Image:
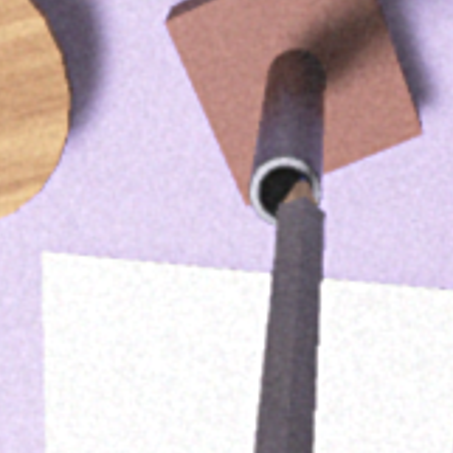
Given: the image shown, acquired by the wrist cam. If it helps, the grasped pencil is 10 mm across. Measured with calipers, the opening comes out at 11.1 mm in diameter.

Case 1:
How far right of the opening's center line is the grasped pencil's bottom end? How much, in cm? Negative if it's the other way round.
0.32

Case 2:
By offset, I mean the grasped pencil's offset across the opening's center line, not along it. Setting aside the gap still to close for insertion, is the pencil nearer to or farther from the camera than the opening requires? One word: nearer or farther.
nearer

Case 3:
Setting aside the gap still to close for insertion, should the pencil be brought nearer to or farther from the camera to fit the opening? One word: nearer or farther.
farther

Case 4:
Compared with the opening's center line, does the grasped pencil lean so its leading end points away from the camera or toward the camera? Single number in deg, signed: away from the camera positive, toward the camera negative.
-5

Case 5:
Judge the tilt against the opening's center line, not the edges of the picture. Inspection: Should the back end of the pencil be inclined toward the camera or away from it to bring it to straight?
The back end should be inclined 5° toward the camera.

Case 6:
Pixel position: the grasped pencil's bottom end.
(303, 178)

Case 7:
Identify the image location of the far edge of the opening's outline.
(283, 220)

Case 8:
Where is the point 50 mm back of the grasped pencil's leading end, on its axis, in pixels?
(293, 307)

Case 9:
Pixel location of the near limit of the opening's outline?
(287, 164)

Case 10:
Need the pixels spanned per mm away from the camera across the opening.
5.1

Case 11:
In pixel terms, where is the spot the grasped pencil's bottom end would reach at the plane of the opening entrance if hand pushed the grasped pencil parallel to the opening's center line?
(303, 178)
